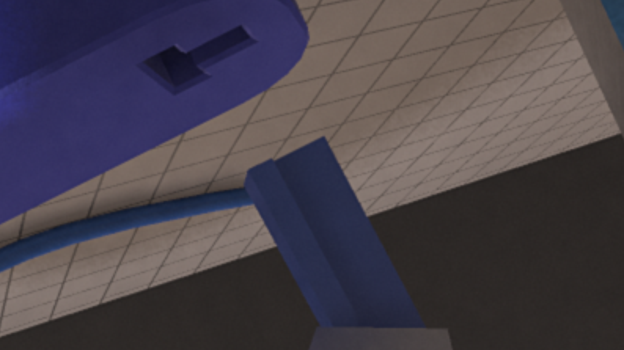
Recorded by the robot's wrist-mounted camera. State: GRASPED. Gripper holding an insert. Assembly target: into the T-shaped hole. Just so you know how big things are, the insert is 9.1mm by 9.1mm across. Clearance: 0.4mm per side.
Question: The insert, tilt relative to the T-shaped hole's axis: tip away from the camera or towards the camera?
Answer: towards
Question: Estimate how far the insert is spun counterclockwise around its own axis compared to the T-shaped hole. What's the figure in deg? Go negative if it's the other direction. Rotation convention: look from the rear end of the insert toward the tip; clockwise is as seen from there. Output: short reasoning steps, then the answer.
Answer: Across its tip, its midline runs from (245, 177) to (322, 139)
Matched to the T-shaped hole, that would run from (246, 179) to (322, 137)
So it's rolled about 16° clockwise
=> -16
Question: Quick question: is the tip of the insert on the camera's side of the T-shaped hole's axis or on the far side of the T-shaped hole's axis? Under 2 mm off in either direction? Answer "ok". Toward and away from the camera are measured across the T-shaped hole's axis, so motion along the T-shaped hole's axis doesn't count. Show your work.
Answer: Tip at (284, 158), T-shaped hole at (203, 57)
Gap along the axis ≈ 11.6 mm
Pushed straight in, it lands at (238, 58)
Its miss has a component of 15.4 px away from the camera
Scale that way ≈ 3.9 px/mm
Offset = 15.4 / 3.9 = 3.9 mm
=> far side
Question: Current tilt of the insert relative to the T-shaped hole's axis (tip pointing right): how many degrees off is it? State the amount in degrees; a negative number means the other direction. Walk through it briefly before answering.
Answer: Tip at (284, 158)
20 mm back along its center line: (374, 326)
If it were straight, that would be at (363, 330)
The difference has a component of 12.3 px right
At about 9.41 px/mm, that's 12.3 / 9.41 = 1.3 mm
Its rear end leans asin(1.3 / 20) = 4° that way, so its tip points left
=> -4
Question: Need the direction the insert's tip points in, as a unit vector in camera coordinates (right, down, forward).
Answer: [-0.47, -0.87, -0.14]
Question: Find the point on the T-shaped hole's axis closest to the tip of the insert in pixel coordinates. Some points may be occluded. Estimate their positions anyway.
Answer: (251, 160)
